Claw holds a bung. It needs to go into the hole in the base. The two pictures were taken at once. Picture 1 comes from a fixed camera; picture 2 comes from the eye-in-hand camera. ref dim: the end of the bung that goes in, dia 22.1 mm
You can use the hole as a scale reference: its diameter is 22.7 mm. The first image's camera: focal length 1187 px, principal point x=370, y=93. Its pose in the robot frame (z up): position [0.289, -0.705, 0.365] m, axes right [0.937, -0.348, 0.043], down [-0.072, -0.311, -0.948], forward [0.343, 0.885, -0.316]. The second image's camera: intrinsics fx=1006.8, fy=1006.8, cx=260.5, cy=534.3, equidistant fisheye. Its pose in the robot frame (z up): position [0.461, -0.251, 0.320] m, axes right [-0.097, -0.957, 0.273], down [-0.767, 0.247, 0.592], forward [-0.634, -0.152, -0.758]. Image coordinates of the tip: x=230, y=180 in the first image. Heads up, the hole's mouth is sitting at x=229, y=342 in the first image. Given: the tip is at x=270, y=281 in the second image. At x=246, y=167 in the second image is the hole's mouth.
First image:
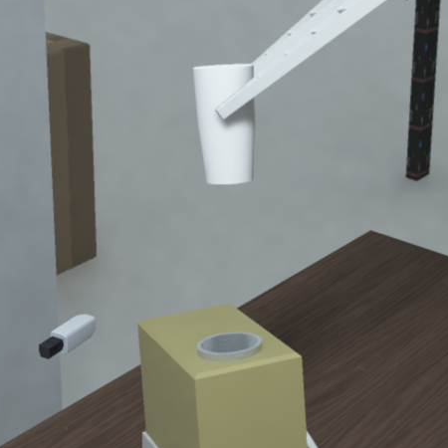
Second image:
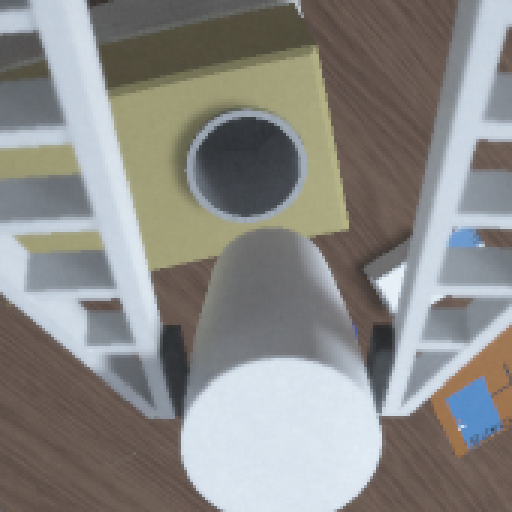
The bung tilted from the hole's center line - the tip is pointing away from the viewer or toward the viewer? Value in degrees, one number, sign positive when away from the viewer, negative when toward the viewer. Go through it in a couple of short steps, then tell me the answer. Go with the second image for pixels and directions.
Tip at x=270, y=281
30 mm back along its center line: x=277, y=380
If it were straight, that would be at x=287, y=383
The difference has a component of 4.6 px toward the viewer
At about 6.6 px/mm, that's 4.6 / 6.6 = 0.7 mm
Its rear end leans asin(0.7 / 30) = 1° that way, so its tip points away from the viewer
Answer: 1

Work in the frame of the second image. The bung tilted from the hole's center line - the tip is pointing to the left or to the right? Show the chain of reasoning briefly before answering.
Tip at x=270, y=281
30 mm back along its center line: x=277, y=380
If it were straight, that would be at x=287, y=383
The difference has a component of 9.8 px to the left
At about 7.82 px/mm, that's 9.8 / 7.82 = 1.3 mm
Its rear end leans asin(1.3 / 30) = 2° that way, so its tip points to the right
Answer: Right

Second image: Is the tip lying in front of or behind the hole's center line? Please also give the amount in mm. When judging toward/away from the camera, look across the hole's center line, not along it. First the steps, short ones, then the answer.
The second image: tip at x=270, y=281, hole at x=246, y=167
The first image: tip at x=230, y=180, hole at x=229, y=342
Let g be the gap along the axis, d the offset away from the second image's camera, and s the offset to the right in the second image
s ≈ 1.0 mm
In the second image it looks 17.8 mm out along the axis: 0.34 g + 0.94 d - 0.01 s = 17.8
In the first image it looks 62.1 mm out along the axis: 0.95 g - 0.08 d - 0.31 s = 62.1
Solving: g = 65.3 mm, d = -4.7 mm
Answer: In front, 4.7 mm
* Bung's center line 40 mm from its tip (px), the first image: x=224, y=78
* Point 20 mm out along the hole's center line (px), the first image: x=225, y=294
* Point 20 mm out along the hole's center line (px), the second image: x=252, y=201
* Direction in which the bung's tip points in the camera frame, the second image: [-0.02, -0.64, 0.77]
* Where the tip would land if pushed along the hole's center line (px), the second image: x=248, y=146
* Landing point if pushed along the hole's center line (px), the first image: x=241, y=341
